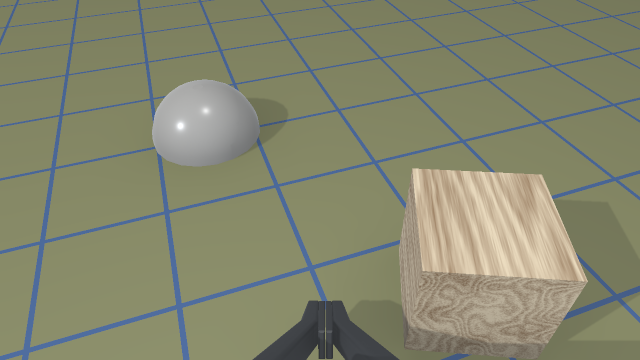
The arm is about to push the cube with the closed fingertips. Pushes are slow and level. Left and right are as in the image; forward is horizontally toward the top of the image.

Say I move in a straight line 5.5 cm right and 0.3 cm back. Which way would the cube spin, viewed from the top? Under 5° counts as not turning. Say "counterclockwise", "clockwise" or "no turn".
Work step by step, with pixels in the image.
The push goes from (325, 312) to (478, 318).
In the image, it goes mostly right.
The center of mass is at (473, 261). Projected to the push's height, it's at (467, 277).
The push's line passes below the center of mass.
Pushing right, below the center of mass, turns it counterclockwise.
Answer: counterclockwise

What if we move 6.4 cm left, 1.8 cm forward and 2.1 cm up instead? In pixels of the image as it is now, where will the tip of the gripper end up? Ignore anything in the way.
(148, 236)

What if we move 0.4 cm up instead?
(325, 306)

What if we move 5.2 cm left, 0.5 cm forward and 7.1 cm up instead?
(128, 151)
